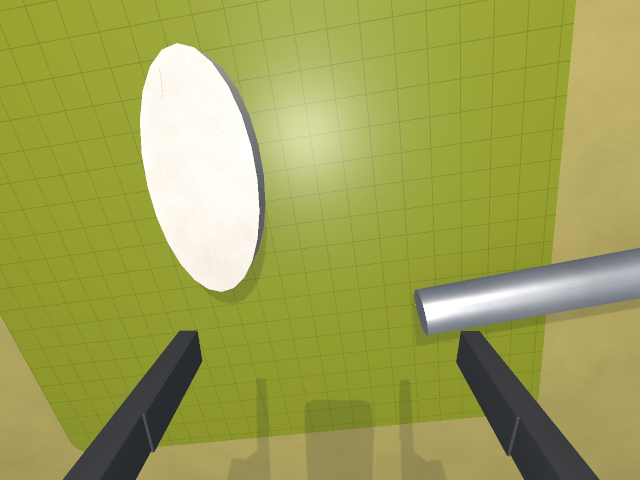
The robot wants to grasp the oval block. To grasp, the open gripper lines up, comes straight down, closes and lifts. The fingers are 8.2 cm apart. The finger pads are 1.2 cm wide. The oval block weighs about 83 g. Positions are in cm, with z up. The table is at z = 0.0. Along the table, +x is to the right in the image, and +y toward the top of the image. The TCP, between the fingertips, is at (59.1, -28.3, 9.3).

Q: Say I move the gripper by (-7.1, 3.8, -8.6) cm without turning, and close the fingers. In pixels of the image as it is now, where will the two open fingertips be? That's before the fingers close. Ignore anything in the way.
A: (119, 181) and (271, 180)

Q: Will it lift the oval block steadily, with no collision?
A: Yes

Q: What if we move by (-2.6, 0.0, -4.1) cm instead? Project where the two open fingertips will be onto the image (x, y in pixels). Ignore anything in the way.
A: (176, 285) and (361, 284)
